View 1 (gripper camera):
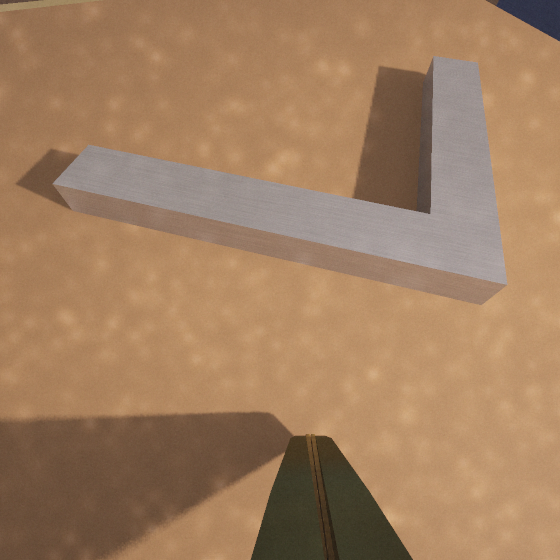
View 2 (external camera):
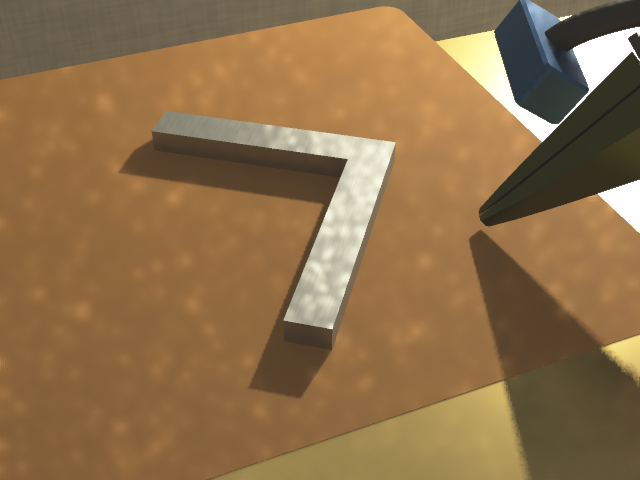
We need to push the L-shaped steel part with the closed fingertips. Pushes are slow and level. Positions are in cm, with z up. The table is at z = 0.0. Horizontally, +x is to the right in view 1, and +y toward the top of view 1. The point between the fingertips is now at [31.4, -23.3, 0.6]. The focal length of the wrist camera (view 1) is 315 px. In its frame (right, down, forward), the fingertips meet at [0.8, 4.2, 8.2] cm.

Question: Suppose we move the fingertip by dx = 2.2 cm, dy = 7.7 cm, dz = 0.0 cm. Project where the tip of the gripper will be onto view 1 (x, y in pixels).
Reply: [356, 219]

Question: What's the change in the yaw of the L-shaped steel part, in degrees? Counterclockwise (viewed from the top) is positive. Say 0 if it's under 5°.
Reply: 0
